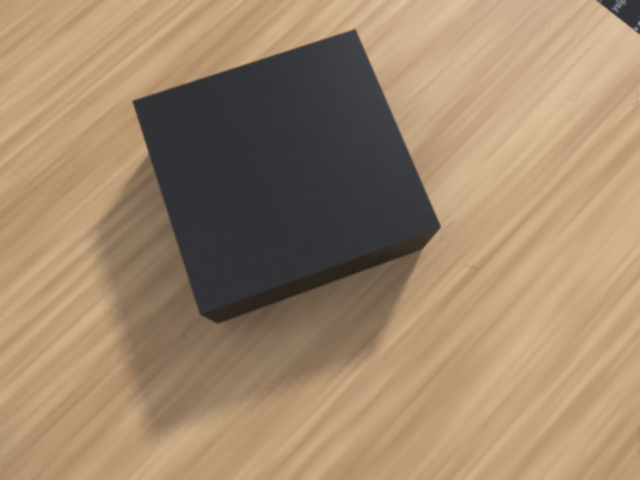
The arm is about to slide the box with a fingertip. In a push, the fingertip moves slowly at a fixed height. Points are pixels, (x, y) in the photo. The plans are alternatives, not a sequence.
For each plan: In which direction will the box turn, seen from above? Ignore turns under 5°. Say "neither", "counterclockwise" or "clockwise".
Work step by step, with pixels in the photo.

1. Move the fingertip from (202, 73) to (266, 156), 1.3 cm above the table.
Center of mass: (285, 179)
Looking along the push, its line passes 0.1 cm left of the center of mass.
That leaves almost no lever to turn it.
Answer: neither

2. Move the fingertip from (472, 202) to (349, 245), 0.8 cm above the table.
Center of mass: (285, 179)
Looking along the push, its line passes 3.3 cm left of the center of mass.
Pushing on the left turns it clockwise.
Answer: clockwise

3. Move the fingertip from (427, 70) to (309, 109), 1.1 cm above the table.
Center of mass: (285, 179)
Looking along the push, its line passes 2.9 cm right of the center of mass.
Pushing on the right turns it counterclockwise.
Answer: counterclockwise
